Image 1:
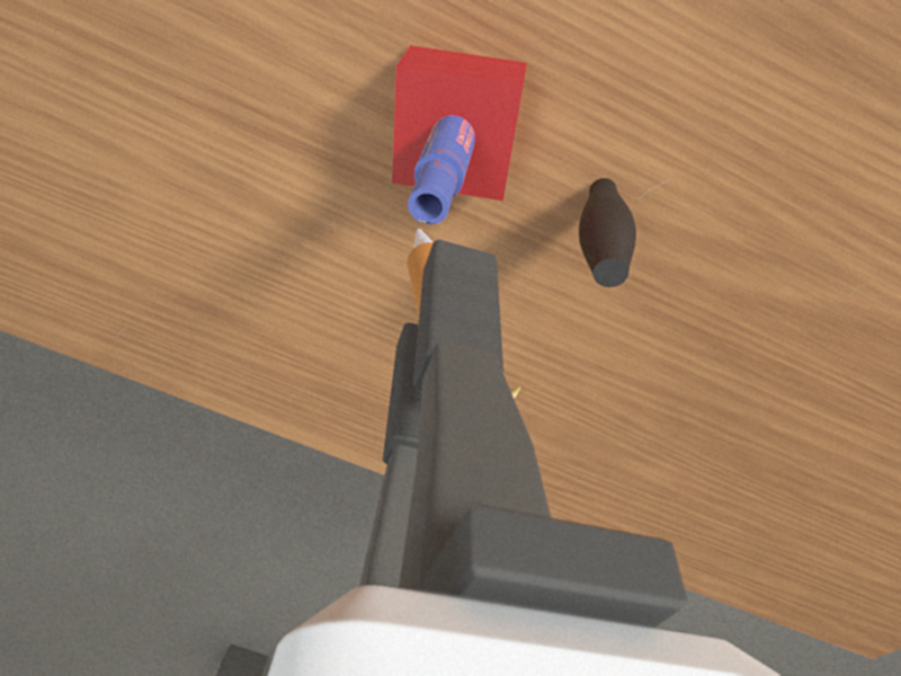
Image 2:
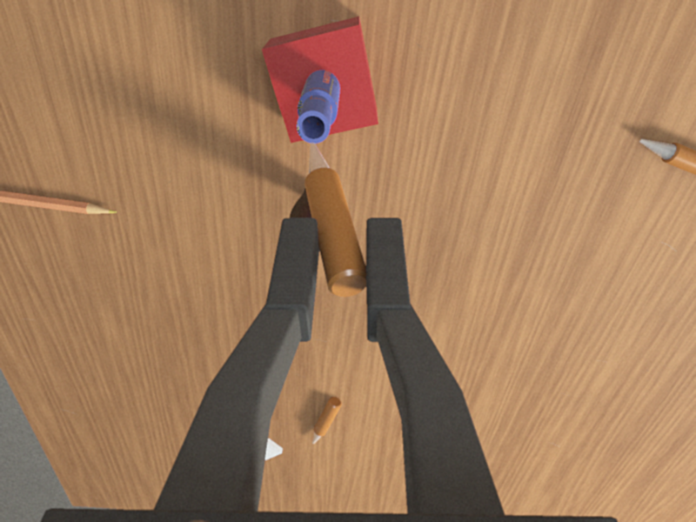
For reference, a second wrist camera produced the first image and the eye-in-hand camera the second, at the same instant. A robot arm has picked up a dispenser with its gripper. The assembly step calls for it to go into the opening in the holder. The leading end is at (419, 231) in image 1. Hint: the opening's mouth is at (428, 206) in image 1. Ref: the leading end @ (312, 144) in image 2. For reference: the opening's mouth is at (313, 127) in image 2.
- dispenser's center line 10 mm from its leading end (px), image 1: (423, 245)
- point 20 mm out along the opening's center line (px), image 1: (416, 239)
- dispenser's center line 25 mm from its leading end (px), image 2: (324, 190)
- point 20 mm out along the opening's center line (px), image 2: (308, 147)
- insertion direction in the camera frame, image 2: [0.02, -0.58, 0.81]
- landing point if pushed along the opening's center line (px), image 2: (316, 127)
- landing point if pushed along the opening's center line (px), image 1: (429, 203)
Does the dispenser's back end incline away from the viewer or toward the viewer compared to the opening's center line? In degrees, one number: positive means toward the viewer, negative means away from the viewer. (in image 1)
13
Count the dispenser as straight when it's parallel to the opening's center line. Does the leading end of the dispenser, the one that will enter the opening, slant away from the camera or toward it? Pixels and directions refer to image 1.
away
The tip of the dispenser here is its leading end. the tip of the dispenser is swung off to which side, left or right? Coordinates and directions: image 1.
left
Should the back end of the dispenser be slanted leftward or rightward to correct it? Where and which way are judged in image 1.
It should be slanted leftward.
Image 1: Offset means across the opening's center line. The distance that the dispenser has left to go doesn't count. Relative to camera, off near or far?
Near
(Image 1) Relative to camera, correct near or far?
Far
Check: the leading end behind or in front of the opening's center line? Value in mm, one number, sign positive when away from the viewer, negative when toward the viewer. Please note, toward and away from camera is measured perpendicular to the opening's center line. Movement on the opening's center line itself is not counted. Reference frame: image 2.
-0.3
